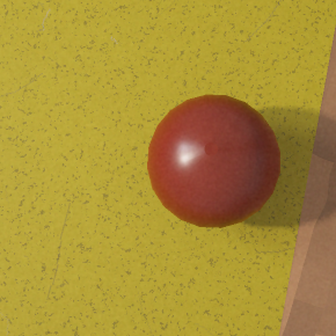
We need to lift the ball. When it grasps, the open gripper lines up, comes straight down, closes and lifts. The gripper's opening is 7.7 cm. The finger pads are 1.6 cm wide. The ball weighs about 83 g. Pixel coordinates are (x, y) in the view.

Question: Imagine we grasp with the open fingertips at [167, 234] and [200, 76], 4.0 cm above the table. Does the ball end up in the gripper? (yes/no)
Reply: yes
